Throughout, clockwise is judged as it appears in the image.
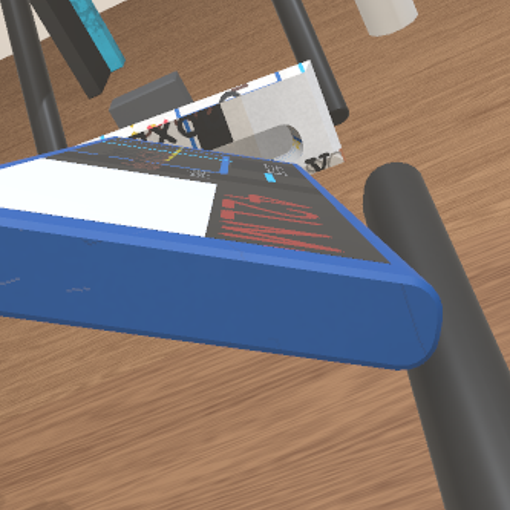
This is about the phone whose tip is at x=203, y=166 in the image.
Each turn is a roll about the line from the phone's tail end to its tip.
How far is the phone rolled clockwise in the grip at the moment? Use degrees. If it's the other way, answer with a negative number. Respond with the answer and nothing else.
8

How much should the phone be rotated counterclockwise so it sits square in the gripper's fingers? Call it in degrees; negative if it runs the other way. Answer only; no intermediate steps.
8
